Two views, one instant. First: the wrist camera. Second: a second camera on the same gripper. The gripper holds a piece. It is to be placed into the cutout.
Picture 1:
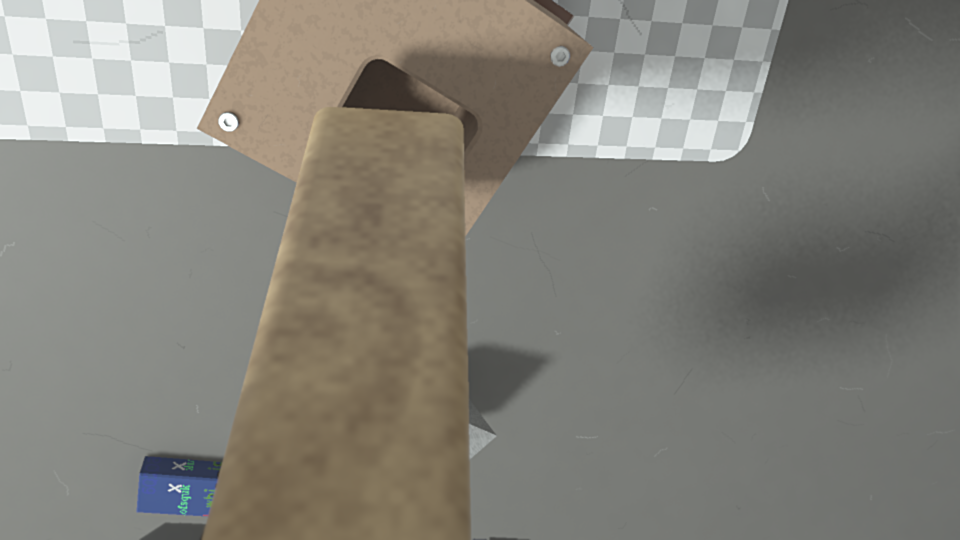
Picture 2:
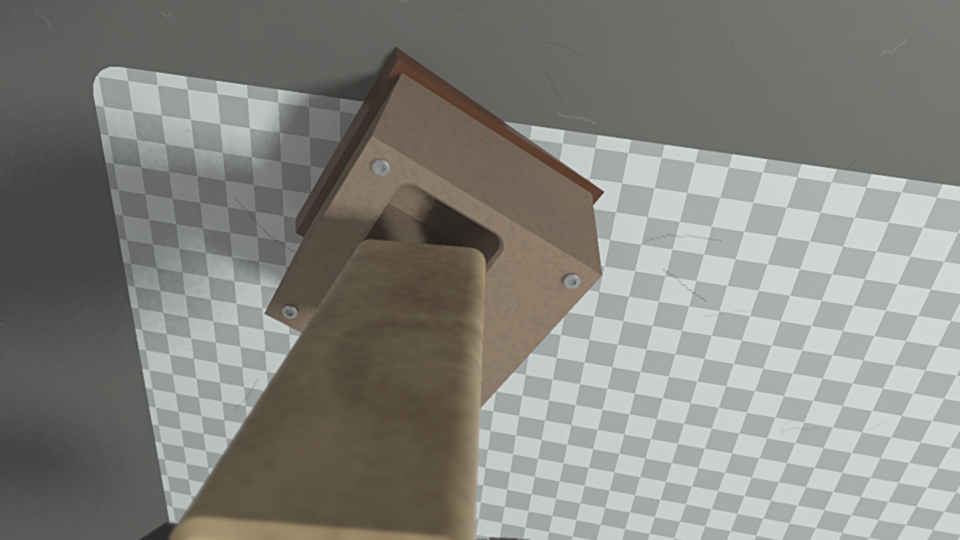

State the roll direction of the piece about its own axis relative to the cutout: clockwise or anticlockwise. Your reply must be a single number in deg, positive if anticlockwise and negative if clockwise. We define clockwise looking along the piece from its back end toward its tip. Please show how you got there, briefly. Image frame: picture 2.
Across its tip, its midline runs from [359, 298] to [476, 308]
Matched to the cutout, that would run from [368, 272] to [467, 333]
So it's rolled about 29° anticlockwise
Answer: 29

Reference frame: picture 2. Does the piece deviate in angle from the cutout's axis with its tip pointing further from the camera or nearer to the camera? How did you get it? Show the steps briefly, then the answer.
If it were straight, the piece would be seen about 37° from end-on
It's seen about 21° from end-on
Its back end leans 37 - 21 = 16° nearer to the camera, so its tip points further from the camera
Answer: Further
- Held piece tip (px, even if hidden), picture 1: [389, 169]
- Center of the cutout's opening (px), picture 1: [397, 142]
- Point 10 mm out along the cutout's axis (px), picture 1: [396, 156]
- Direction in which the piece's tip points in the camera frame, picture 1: [-0.03, -0.68, 0.74]
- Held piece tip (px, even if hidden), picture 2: [418, 303]
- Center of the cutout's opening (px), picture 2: [424, 254]
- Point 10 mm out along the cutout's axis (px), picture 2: [419, 276]
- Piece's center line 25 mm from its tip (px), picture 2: [405, 347]
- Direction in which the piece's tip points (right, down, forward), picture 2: [0.02, -0.30, 0.95]
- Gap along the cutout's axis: 20.3 mm
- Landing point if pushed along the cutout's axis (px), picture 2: [429, 256]
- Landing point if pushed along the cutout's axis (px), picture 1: [392, 140]

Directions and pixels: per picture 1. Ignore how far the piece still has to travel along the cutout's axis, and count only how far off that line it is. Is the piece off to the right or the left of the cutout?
It's off to the left.

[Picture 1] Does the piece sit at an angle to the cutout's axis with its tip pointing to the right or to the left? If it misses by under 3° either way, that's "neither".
neither
